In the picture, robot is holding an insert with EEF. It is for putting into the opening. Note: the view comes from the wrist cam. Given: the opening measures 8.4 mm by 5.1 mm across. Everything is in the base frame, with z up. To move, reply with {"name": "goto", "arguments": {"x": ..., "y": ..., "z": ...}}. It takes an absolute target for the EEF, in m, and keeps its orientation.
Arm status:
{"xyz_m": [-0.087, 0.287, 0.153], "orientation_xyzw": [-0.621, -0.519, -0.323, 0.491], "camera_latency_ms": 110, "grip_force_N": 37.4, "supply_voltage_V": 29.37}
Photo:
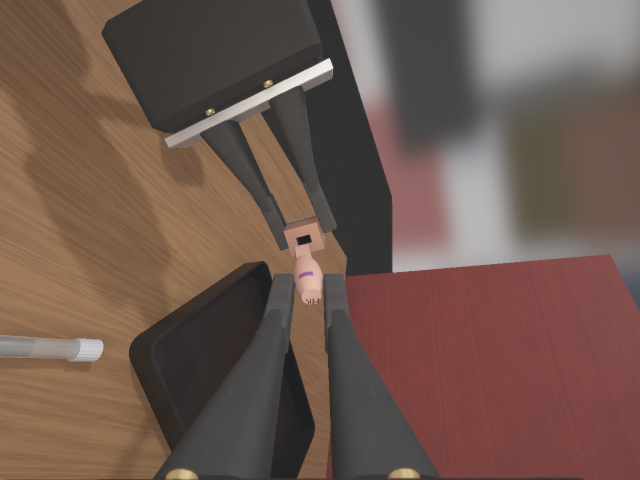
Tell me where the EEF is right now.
[-0.087, 0.287, 0.153]
